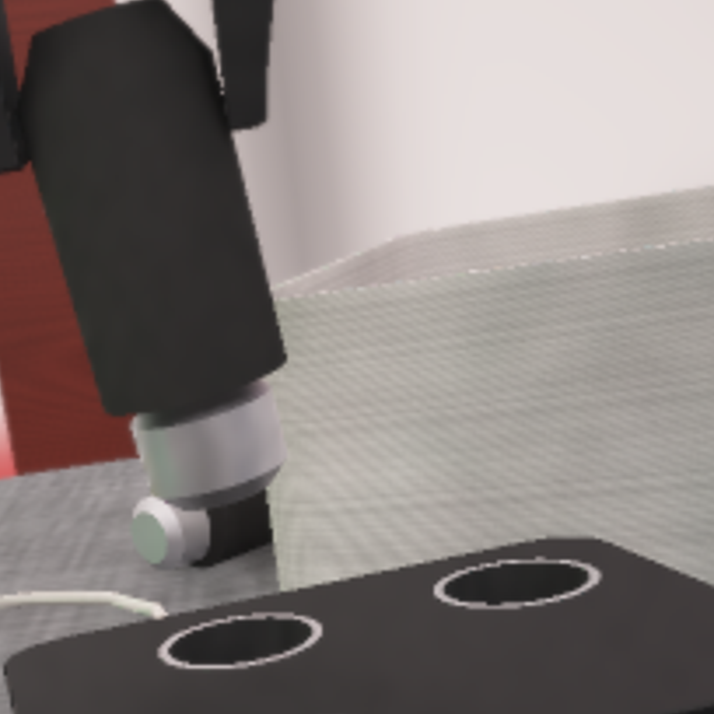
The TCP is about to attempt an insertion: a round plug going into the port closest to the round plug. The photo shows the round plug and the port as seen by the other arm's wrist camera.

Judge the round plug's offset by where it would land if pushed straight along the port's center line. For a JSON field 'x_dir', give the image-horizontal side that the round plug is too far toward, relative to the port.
right
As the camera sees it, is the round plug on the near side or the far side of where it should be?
the far side
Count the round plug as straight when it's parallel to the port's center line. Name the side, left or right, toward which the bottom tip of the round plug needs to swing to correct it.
left
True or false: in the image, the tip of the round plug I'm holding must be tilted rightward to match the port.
False
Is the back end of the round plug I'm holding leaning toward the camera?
Yes.
